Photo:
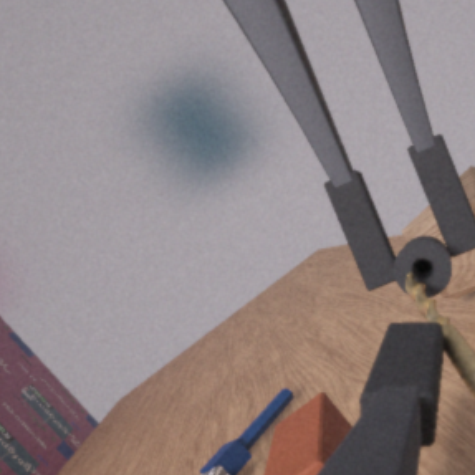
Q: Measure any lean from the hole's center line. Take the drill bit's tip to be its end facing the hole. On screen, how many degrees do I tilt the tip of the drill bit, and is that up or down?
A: 10°, down
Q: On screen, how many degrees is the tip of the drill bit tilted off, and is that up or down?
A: 10°, up
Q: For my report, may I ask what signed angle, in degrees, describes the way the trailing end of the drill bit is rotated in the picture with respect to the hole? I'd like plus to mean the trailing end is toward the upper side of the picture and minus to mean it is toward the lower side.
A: -10°
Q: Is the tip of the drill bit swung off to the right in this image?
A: No.
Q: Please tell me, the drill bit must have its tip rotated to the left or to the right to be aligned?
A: To the right.
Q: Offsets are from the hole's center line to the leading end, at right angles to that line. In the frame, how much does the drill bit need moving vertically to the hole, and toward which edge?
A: 2.4 mm, toward the top edge
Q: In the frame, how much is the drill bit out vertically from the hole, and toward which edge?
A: 2.4 mm, toward the bottom edge
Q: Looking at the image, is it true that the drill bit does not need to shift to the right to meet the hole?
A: No
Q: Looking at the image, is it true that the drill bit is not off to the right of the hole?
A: Yes
